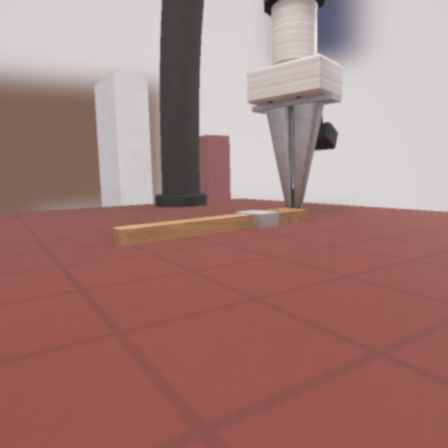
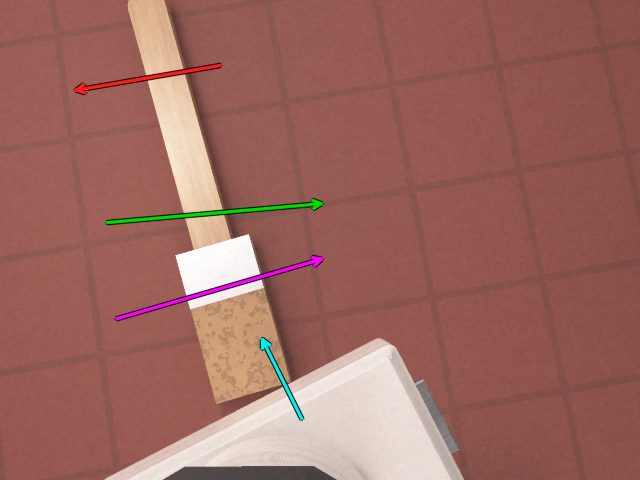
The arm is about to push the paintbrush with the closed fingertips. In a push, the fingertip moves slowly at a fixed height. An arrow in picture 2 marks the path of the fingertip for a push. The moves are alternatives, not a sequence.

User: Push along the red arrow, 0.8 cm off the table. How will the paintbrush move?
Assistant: It slides, and turns counterclockwise by about 30° (seen from above).

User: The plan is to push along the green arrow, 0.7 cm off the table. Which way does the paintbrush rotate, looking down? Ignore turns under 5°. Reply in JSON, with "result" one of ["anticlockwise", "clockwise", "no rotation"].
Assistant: {"result": "clockwise"}
